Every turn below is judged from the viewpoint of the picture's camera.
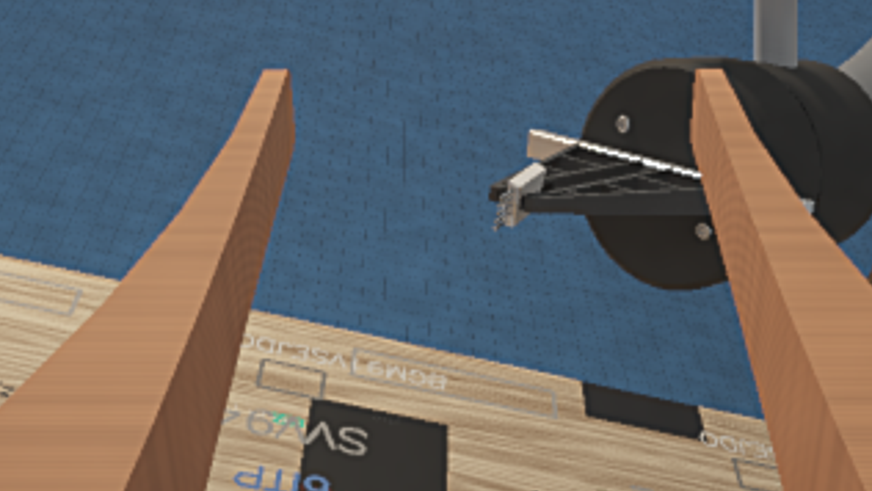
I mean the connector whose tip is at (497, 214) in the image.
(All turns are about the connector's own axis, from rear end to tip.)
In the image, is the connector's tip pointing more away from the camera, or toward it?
Toward
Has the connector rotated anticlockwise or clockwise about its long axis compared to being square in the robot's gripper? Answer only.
Clockwise
